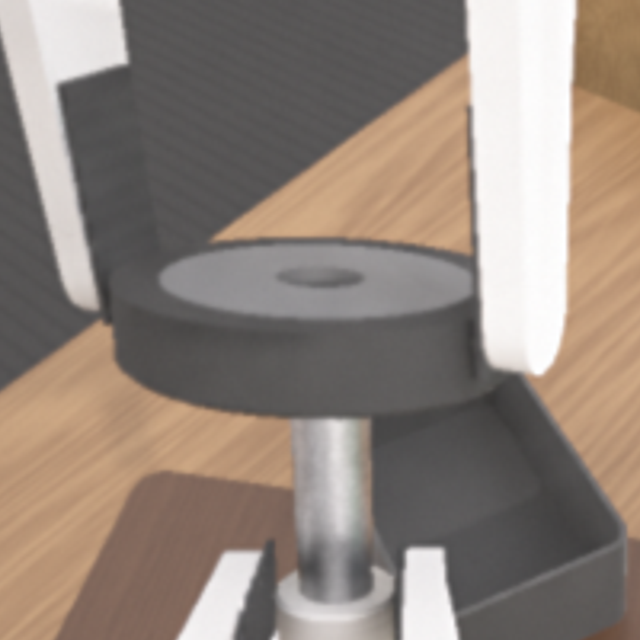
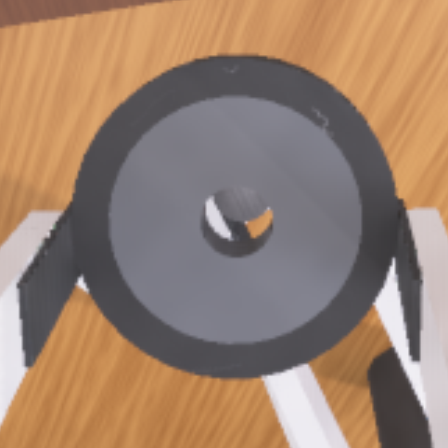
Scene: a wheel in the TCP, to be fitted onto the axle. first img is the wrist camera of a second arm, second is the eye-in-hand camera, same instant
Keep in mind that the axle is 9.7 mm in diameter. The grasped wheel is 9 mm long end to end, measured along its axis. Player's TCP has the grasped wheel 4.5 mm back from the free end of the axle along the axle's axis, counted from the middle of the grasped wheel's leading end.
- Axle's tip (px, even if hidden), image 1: [328, 386]
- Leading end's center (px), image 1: [321, 353]
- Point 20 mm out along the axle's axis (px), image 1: [321, 222]
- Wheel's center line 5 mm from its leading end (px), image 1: [321, 313]
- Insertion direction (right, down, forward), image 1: [0.00, 0.94, 0.33]
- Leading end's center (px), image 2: [239, 207]
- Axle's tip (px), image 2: [242, 192]
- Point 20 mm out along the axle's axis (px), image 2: [228, 221]
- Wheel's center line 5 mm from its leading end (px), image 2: [238, 215]
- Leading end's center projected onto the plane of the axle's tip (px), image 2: [242, 201]
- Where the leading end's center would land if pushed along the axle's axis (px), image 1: [322, 389]
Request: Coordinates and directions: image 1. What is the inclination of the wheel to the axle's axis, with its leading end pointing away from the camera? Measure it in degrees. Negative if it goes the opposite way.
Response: 2
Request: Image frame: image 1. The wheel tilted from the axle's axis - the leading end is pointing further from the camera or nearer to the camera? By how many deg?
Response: Further, 2°
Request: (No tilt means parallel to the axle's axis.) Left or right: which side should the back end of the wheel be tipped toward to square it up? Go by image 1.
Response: Left
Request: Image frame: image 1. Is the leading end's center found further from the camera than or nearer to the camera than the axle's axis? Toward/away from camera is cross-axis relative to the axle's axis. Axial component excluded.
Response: Nearer
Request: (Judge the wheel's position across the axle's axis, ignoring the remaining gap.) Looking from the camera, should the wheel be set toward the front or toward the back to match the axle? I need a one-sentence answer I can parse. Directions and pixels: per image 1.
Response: It should be set toward the back.
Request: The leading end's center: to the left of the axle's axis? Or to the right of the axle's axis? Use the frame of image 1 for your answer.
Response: Left
